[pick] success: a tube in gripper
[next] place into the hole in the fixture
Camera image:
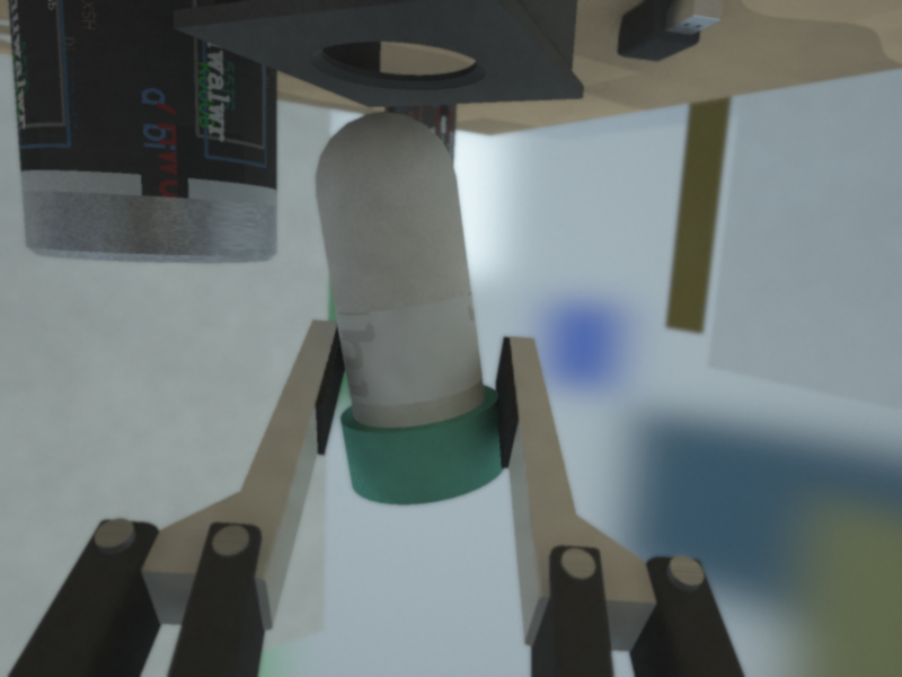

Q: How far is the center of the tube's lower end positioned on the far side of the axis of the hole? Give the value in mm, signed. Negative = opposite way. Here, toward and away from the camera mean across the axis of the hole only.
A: 4.0
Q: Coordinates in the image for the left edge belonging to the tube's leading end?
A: (361, 116)
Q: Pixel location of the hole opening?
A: (399, 69)
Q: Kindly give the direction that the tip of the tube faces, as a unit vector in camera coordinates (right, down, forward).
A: [-0.13, -0.97, -0.19]
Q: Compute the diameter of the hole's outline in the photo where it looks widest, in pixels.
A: 155 px
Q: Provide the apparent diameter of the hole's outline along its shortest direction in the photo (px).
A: 41 px
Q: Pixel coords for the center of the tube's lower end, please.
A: (376, 115)
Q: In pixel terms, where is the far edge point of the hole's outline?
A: (397, 87)
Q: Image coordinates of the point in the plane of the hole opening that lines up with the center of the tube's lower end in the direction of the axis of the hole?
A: (377, 73)
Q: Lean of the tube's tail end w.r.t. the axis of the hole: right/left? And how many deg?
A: right, 10°
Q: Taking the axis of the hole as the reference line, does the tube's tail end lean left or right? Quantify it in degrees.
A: right, 10°
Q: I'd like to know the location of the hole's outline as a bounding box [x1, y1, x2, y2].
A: [321, 45, 475, 88]
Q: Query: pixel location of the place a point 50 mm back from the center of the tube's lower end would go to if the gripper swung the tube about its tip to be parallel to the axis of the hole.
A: (370, 364)
